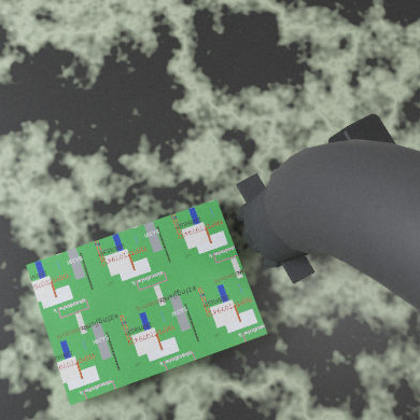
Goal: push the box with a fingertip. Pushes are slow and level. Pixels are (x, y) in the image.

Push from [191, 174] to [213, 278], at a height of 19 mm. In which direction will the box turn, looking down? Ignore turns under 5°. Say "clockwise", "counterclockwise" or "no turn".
clockwise
